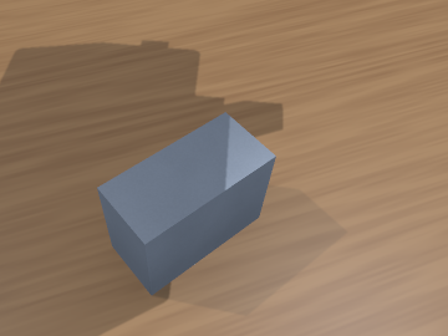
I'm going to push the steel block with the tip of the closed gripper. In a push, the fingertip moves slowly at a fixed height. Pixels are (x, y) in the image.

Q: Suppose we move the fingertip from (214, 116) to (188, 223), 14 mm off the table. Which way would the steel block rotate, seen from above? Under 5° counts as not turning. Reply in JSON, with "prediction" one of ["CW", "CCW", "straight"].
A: {"prediction": "CW"}
